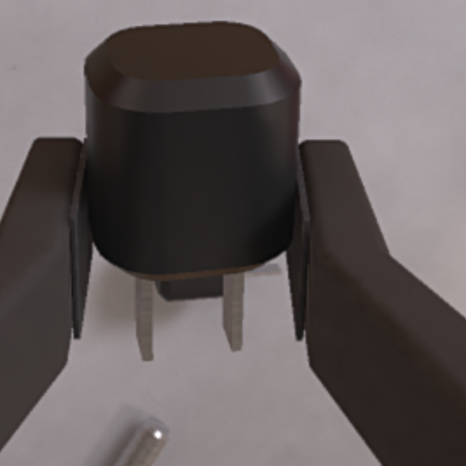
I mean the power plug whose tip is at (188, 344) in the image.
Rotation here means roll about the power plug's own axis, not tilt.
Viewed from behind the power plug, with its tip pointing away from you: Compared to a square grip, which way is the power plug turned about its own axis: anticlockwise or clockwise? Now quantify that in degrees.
Anticlockwise, 11.1 degrees

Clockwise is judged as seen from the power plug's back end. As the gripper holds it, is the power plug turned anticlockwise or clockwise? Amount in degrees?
Anticlockwise, 11.1 degrees

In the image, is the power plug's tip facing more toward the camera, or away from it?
Away

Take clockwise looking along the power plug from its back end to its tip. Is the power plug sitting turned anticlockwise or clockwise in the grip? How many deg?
Anticlockwise, 11.1 degrees
